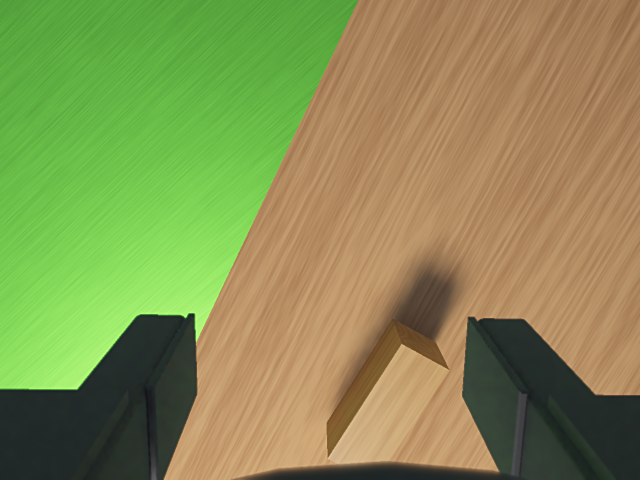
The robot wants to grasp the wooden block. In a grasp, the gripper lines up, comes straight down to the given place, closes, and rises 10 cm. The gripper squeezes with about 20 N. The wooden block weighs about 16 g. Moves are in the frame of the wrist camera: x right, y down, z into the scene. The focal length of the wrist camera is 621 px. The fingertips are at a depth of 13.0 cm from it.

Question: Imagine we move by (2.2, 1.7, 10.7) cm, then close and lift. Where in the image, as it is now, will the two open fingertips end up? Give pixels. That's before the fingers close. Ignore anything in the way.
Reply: (309, 346) and (455, 347)

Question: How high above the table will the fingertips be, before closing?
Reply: 0.8 cm

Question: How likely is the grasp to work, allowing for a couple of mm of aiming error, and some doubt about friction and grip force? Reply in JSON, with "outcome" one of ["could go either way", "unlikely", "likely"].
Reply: {"outcome": "likely"}
